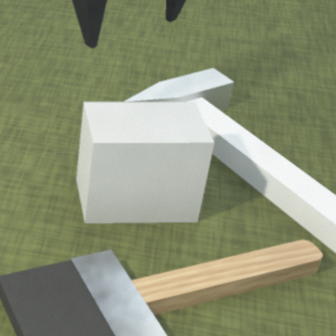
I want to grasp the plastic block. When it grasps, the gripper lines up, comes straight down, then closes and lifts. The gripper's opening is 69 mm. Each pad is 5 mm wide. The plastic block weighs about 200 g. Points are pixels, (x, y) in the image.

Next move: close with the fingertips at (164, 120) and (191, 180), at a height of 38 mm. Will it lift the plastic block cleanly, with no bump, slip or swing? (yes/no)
yes
